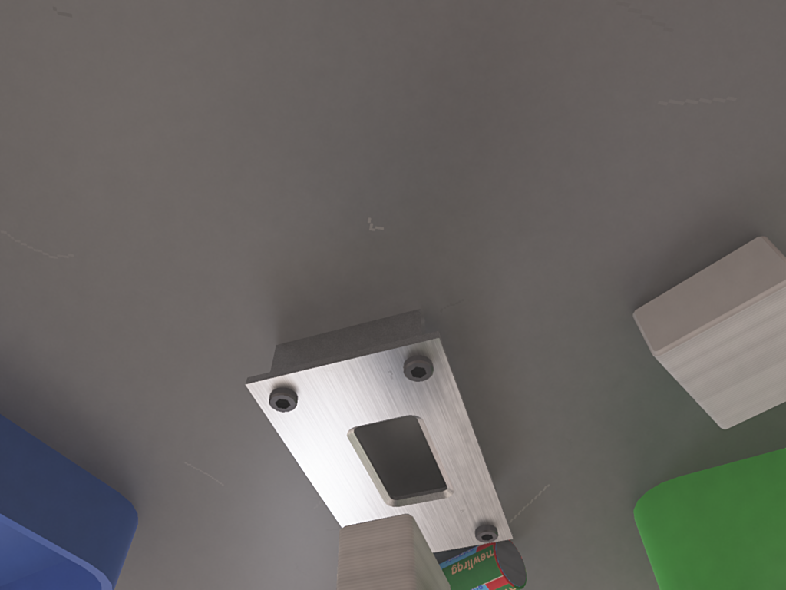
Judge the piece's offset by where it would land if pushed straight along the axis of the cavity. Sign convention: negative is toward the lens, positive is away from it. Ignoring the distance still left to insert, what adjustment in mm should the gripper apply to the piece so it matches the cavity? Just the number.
4.2

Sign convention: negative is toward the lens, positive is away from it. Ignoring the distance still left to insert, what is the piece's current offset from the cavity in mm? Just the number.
-4.2

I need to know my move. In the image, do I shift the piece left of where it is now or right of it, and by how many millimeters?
Right of it, 1.3 mm

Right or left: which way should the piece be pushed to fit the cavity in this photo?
It should be pushed to the right.
